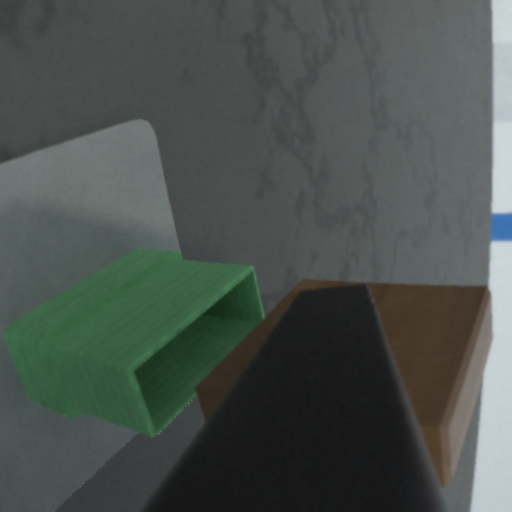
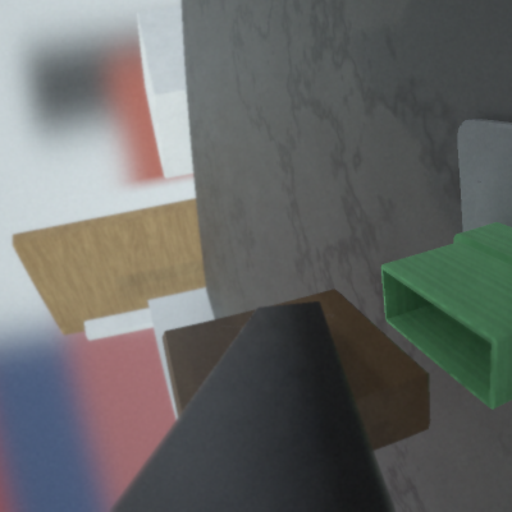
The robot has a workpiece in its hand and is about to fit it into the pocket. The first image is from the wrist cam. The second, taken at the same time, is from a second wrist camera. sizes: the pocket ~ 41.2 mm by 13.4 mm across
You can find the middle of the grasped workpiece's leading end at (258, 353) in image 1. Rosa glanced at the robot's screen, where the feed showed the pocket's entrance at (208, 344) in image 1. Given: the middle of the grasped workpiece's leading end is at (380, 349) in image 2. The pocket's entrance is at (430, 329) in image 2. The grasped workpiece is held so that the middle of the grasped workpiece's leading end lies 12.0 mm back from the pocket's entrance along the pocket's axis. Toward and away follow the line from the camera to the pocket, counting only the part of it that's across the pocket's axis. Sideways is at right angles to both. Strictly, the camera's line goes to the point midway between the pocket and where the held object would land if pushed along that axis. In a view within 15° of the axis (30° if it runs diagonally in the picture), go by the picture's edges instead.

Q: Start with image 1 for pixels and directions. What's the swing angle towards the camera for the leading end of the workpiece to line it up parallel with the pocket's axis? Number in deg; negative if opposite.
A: 0

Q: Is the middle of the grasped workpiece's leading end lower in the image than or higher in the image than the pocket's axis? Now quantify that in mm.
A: 0.2 mm lower

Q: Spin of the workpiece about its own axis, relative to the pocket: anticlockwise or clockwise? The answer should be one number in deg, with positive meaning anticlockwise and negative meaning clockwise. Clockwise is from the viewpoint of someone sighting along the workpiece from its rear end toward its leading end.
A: 0

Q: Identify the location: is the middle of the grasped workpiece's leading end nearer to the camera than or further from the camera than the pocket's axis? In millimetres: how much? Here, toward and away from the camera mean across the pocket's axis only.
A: 0.5 mm nearer
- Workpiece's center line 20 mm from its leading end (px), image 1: (358, 365)
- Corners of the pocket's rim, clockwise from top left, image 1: (133, 371), (252, 271), (263, 323), (155, 431)
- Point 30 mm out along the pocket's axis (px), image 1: (348, 363)
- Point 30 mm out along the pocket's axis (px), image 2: (292, 374)
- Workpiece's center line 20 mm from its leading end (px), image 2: (283, 379)
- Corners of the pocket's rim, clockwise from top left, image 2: (382, 269), (491, 343), (489, 404), (386, 319)
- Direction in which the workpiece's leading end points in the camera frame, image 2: [0.93, -0.18, 0.31]
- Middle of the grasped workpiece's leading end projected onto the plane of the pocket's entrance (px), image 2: (431, 331)
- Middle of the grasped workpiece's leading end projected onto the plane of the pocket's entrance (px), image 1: (206, 344)
